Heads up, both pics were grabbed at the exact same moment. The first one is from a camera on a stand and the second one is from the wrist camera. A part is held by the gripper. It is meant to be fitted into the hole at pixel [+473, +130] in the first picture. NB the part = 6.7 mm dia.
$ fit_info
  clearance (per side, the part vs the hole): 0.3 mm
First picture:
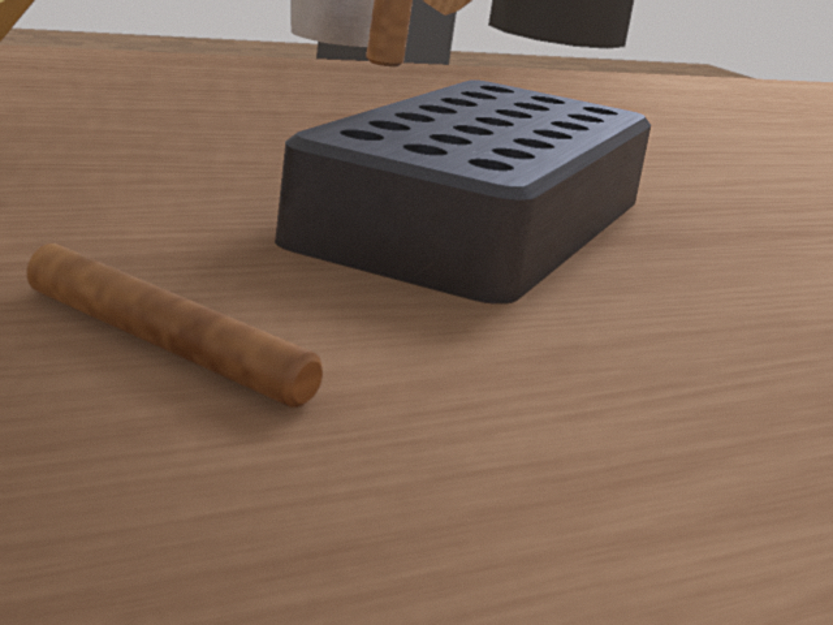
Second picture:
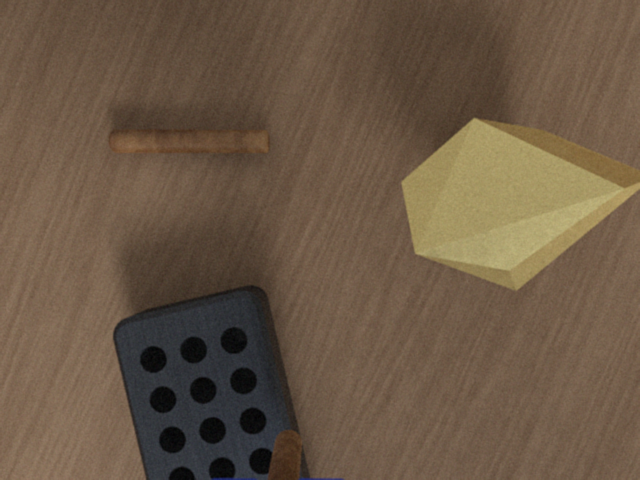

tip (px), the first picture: (384, 64)
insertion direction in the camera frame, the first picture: [-0.14, 0.93, 0.34]
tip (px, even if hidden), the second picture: (288, 441)
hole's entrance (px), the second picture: (212, 430)
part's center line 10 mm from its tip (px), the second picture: (286, 459)
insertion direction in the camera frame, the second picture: [0.00, 0.00, 1.00]
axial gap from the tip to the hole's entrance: 7.1 mm
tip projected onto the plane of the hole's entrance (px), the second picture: (290, 430)
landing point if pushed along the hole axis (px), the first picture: (379, 103)

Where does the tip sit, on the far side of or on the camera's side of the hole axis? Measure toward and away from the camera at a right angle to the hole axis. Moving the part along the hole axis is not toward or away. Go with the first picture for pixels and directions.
far side

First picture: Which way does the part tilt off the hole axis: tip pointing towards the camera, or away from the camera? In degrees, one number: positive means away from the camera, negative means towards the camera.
-1

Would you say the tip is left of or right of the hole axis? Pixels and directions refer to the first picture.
left

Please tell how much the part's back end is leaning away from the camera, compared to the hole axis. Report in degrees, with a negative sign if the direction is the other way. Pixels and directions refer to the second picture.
1

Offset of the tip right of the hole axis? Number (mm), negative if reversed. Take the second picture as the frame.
19.5

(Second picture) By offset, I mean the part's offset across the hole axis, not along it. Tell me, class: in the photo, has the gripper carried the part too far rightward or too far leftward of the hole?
It has carried it too far rightward.
